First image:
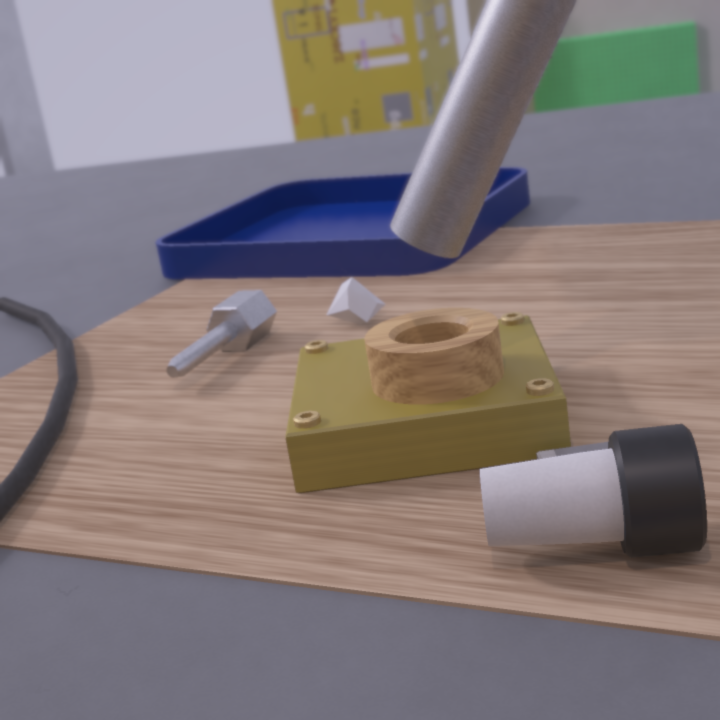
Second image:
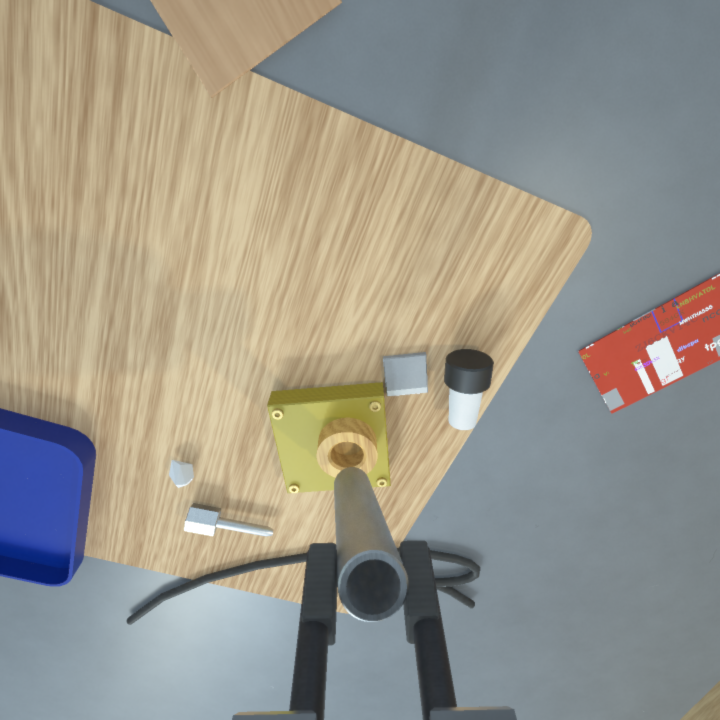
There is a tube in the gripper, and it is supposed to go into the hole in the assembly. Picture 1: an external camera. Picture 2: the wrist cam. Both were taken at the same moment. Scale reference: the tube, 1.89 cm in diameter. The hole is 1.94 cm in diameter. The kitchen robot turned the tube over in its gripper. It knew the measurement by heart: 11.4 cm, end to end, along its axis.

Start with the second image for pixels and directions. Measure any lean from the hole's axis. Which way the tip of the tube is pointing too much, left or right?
It points too much to the left.

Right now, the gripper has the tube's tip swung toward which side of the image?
Left

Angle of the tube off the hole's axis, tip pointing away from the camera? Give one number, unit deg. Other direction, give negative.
+31

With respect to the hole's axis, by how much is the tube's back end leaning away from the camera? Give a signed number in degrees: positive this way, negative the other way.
-31

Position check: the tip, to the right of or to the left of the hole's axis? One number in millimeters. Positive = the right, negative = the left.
+3.0

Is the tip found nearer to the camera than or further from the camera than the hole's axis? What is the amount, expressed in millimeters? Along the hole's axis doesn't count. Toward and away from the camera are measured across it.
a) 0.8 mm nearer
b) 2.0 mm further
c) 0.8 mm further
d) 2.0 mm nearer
d

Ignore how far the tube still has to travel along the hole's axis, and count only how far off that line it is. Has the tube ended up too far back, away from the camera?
No

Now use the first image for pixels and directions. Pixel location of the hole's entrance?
(431, 329)

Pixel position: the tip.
(425, 239)

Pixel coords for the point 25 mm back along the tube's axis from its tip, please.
(465, 147)

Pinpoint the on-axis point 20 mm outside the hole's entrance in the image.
(420, 255)

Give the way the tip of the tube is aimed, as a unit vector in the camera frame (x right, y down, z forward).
[-0.37, 0.83, 0.41]

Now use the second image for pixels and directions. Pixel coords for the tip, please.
(351, 485)

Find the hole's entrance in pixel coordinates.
(347, 456)

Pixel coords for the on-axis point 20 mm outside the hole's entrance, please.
(346, 481)

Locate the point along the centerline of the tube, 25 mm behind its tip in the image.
(354, 497)

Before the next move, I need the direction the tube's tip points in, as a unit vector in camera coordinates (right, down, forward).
[-0.07, 0.03, 1.00]

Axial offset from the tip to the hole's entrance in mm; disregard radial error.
24.7 mm

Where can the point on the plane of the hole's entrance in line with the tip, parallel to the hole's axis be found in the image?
(352, 454)

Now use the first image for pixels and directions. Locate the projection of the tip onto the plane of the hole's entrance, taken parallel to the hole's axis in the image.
(438, 332)

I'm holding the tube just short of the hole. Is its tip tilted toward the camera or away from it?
Away from the camera.

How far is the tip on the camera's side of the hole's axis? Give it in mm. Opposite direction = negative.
+3.1

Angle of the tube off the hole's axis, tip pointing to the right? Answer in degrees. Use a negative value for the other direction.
-30

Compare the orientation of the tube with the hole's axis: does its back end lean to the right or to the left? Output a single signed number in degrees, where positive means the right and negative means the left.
+30
